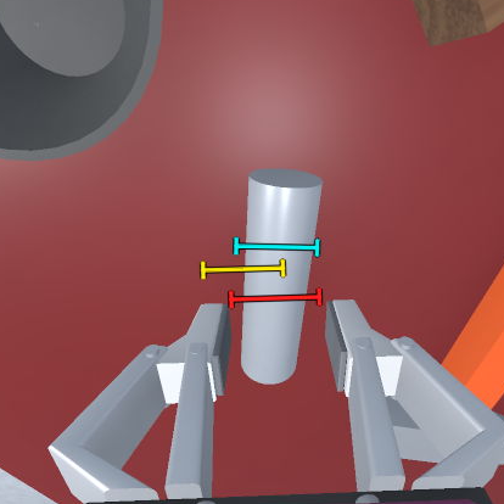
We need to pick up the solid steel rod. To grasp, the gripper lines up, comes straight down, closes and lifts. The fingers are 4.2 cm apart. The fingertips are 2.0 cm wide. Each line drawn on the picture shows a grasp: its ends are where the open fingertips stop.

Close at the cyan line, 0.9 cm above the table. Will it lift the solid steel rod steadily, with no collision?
Yes
